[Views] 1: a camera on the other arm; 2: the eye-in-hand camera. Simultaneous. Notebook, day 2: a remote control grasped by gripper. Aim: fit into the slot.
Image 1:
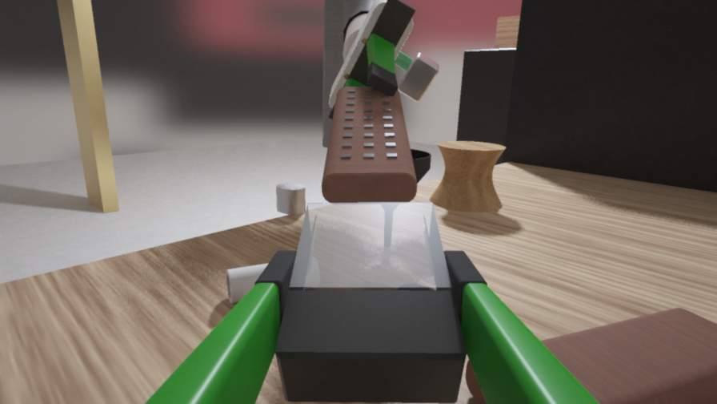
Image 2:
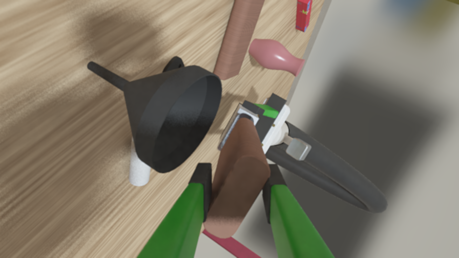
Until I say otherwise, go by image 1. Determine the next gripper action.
It's lined up and straight, so slide it straight in.
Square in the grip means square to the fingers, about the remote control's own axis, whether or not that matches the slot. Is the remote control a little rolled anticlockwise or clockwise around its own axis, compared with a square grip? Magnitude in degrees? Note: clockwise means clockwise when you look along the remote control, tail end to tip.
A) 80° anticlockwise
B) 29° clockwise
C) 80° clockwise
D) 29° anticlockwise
B
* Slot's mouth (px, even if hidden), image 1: [369, 224]
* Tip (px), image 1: [369, 189]
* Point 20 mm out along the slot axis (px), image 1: [369, 198]
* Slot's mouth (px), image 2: [237, 134]
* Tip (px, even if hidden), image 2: [237, 140]
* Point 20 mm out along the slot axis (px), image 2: [237, 138]
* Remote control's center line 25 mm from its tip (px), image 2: [237, 146]
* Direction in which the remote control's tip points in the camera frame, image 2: [0.04, -0.18, 0.98]
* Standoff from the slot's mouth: 27.2 mm
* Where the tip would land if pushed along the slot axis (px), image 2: [237, 134]
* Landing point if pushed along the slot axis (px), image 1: [369, 224]
